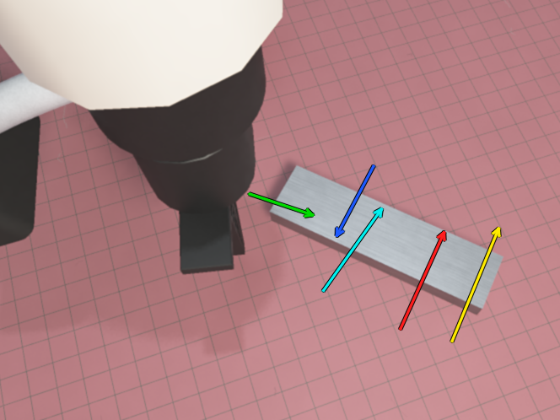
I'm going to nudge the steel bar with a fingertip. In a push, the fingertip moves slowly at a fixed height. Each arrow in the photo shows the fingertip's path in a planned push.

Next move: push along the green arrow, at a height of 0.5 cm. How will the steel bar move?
It slides along with almost no turn.
